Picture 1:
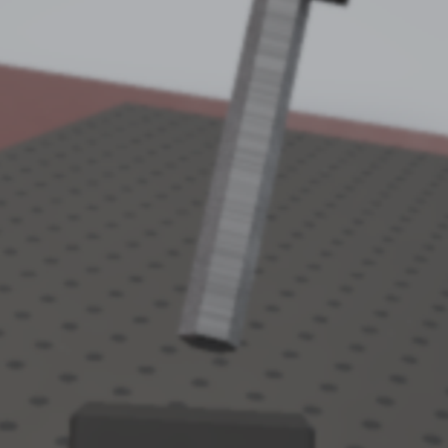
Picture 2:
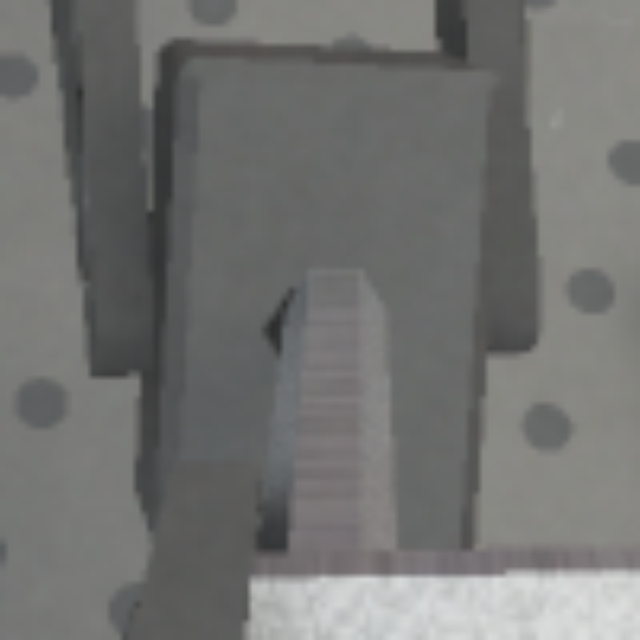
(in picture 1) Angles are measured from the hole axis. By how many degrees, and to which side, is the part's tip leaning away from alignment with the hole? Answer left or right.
9 degrees, left

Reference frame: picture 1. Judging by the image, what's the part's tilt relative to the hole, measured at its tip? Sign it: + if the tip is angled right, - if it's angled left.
-9°

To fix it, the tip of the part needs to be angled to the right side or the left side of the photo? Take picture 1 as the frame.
It needs to be angled to the right side.

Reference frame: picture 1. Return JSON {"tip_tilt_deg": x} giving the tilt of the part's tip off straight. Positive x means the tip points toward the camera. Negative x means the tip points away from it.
{"tip_tilt_deg": 5}

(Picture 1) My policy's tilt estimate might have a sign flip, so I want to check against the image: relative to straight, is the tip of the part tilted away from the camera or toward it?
The tip is tilted toward the camera.

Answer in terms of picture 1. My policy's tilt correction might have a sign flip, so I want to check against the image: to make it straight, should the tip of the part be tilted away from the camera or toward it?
The tip should be tilted away from the camera.

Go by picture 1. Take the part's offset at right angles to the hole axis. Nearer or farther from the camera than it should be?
nearer
